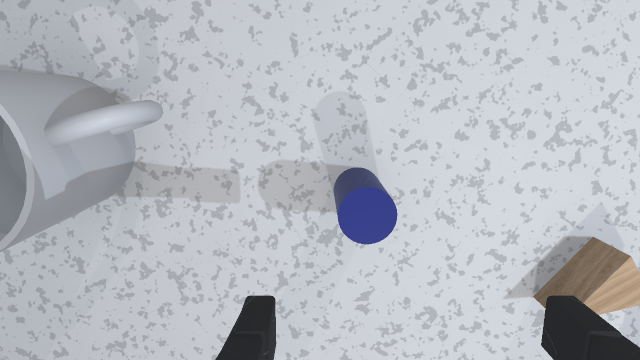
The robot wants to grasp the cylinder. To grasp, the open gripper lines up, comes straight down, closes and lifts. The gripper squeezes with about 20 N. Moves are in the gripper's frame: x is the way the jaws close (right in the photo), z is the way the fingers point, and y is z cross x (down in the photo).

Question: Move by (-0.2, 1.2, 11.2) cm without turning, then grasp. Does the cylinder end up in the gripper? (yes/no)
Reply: no

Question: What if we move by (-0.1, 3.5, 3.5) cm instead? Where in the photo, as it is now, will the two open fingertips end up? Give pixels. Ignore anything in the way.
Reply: (283, 355) and (481, 355)

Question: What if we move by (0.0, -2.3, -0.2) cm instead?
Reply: (273, 248) and (556, 248)
